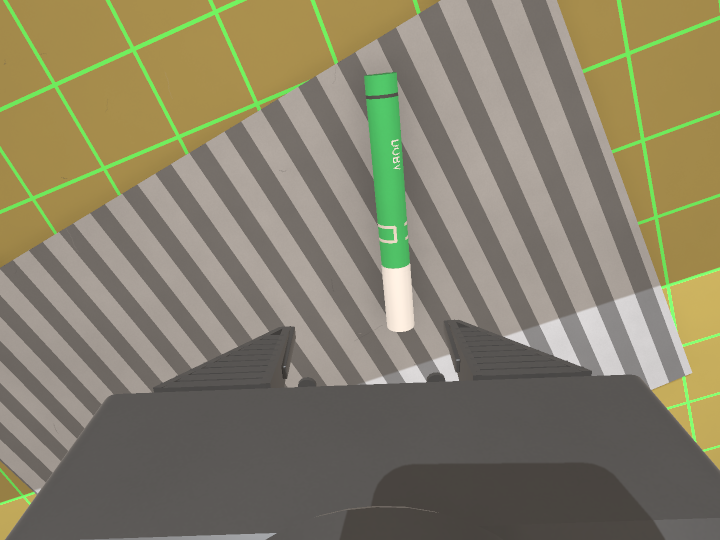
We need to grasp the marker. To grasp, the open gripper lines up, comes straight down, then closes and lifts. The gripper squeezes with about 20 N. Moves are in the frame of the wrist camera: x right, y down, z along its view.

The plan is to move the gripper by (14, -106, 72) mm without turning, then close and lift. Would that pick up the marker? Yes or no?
Yes
